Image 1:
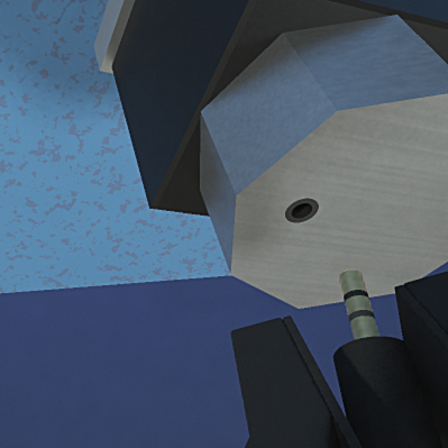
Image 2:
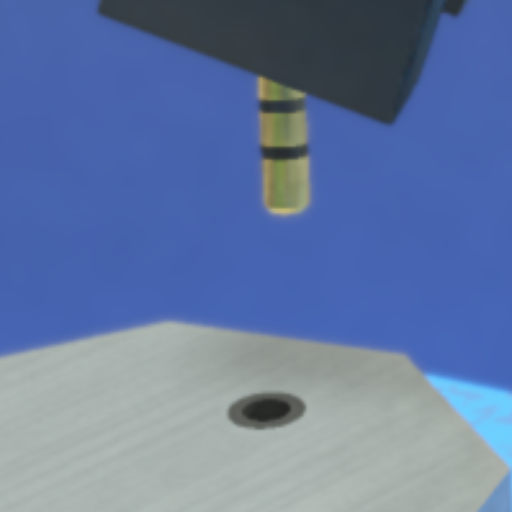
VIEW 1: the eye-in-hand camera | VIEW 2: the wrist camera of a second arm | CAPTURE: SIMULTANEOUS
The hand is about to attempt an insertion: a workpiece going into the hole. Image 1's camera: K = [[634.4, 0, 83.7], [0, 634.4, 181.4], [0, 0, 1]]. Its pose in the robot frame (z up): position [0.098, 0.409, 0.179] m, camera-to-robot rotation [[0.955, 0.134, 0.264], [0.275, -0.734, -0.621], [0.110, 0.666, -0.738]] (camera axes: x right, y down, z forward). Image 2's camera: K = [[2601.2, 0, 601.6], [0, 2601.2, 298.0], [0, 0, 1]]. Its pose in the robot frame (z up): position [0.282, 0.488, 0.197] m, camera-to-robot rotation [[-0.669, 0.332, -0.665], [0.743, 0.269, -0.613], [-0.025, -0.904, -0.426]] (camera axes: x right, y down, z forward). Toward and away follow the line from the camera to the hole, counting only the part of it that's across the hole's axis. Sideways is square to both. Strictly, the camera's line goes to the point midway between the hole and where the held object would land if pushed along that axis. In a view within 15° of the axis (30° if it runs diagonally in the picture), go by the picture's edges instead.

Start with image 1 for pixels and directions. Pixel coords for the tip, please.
[349, 273]

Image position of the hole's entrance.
[301, 210]

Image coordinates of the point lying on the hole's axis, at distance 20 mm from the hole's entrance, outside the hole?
[347, 299]

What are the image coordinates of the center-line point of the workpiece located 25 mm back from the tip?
[392, 432]

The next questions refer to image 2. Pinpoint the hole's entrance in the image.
[266, 410]

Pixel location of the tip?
[287, 210]

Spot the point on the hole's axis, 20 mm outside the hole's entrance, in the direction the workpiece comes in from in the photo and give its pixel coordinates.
[245, 175]

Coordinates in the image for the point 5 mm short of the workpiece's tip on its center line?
[284, 145]

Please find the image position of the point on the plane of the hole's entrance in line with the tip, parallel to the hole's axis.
[304, 420]

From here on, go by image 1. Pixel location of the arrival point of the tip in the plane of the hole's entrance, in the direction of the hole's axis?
[307, 196]

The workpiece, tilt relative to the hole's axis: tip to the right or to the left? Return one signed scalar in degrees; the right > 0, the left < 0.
11

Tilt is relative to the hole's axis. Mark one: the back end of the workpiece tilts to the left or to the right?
left

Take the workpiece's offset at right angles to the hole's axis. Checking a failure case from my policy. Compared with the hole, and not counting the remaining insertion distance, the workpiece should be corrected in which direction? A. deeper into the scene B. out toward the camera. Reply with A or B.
A

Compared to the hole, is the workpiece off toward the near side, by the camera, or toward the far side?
Toward the near side, 3.0 mm.

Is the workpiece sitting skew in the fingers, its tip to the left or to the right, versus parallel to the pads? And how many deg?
right, 11°

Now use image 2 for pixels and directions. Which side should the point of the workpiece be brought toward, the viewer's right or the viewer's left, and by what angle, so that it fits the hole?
The viewer's right, 2°

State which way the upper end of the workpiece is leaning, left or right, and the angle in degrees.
Right, 2 degrees
